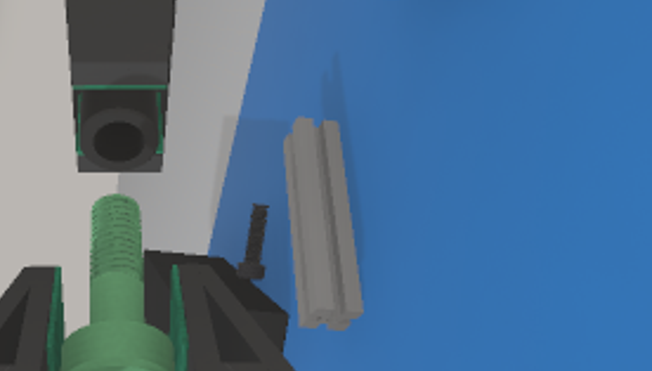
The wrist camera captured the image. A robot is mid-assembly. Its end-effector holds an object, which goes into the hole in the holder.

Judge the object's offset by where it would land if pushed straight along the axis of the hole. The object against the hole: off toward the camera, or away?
away

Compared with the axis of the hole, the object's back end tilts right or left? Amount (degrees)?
right, 1°
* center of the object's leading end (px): x=115, y=210
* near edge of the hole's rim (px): x=119, y=121
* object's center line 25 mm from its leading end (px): x=117, y=343
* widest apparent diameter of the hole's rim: 52 px
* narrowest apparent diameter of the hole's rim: 40 px
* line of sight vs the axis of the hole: 40°
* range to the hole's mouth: 12.1 cm
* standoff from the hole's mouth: 11.3 mm
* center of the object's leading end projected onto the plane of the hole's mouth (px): x=116, y=162
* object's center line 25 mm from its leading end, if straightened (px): x=114, y=341
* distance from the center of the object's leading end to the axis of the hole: 4.4 mm
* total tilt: 1°
